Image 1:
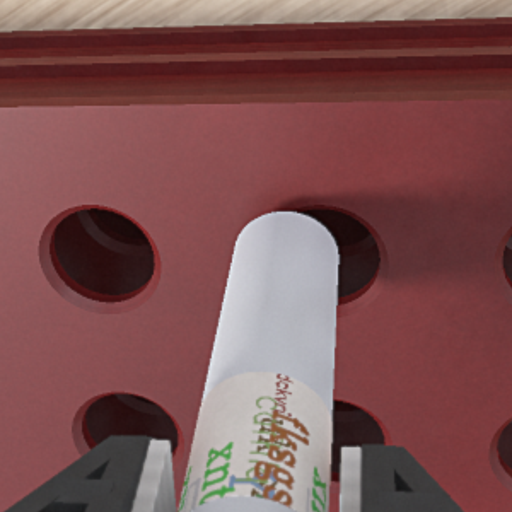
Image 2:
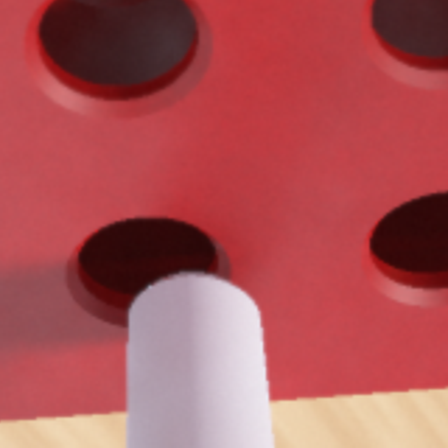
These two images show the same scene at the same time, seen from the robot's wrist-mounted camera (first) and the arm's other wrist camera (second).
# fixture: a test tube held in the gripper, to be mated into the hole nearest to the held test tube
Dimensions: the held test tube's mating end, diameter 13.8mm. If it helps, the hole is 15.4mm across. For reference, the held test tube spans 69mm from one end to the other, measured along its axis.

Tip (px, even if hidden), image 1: (286, 253)
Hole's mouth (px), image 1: (322, 263)
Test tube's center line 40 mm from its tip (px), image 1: (259, 466)
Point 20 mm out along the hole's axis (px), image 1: (307, 349)
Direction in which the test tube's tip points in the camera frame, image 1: [0.09, -0.45, 0.89]
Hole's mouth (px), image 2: (148, 274)
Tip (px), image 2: (193, 313)
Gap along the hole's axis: 3 mm
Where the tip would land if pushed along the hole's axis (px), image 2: (191, 290)
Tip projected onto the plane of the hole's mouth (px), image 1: (289, 243)
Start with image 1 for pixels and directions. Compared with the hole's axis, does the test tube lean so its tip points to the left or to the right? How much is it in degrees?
Left, 3 degrees
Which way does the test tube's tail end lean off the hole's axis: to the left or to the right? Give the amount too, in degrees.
Right, 3 degrees
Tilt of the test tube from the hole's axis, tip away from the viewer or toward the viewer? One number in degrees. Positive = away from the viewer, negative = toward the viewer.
-1
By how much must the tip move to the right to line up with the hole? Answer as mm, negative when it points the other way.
5
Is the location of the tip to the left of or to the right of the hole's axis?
Left
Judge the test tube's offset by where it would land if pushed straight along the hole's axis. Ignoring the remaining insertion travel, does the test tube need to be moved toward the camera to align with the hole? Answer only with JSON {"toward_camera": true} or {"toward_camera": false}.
{"toward_camera": false}
